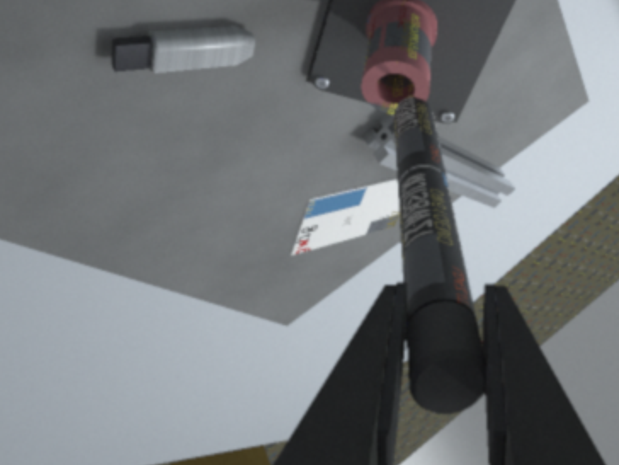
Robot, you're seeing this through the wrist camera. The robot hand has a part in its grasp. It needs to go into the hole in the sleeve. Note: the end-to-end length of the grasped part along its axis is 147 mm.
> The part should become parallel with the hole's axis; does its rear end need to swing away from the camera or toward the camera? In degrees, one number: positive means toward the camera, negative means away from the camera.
-21
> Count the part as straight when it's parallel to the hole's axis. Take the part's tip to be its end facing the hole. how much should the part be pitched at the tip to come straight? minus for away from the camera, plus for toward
+21°
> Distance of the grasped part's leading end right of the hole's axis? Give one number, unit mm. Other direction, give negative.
5.8
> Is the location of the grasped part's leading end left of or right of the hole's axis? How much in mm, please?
5.8 mm right
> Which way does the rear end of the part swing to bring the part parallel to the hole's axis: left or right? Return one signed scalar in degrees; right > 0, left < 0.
-3
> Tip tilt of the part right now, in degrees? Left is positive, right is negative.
+3°
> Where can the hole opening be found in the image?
[395, 88]
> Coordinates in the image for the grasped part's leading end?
[410, 96]
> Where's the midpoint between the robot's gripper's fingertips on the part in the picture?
[445, 307]
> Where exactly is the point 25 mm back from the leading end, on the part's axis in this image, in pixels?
[414, 120]
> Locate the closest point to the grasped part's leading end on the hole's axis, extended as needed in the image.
[394, 96]
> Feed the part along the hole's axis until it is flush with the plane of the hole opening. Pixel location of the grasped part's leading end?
[411, 88]
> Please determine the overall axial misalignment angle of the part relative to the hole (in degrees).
21
